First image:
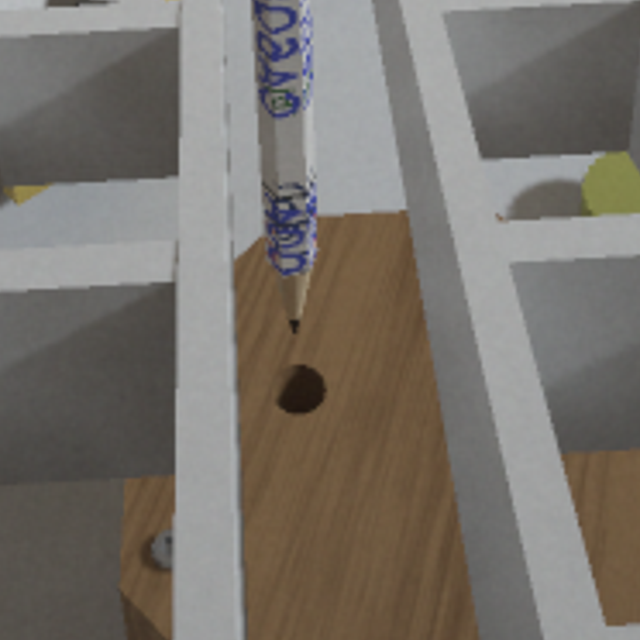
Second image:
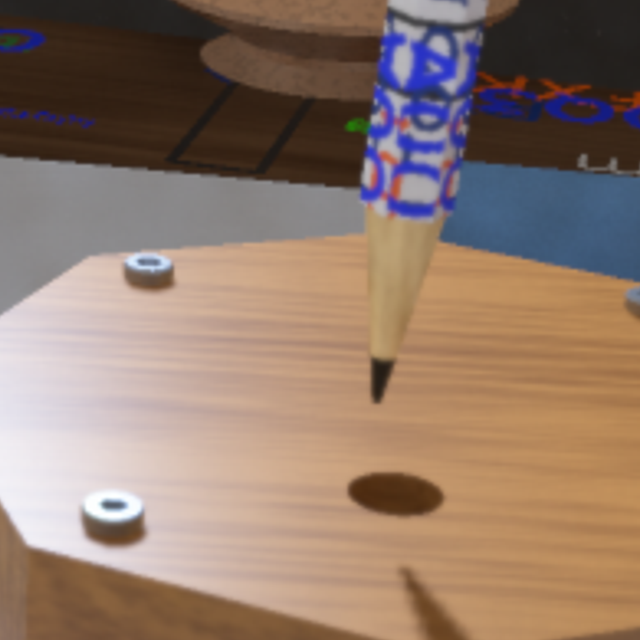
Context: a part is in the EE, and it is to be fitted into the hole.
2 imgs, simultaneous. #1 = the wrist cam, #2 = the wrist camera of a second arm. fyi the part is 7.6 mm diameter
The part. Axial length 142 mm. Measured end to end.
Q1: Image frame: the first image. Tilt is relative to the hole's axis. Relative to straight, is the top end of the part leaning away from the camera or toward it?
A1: It leans 3.7 degrees toward the camera.

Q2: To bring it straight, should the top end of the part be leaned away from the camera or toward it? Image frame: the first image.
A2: Lean it 3.7 degrees away from the camera.

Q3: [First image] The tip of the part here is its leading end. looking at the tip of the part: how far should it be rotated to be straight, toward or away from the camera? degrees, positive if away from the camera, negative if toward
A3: -3.7°

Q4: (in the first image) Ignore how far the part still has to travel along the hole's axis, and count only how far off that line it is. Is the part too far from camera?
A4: Yes

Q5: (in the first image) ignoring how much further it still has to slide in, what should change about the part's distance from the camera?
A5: make it closer
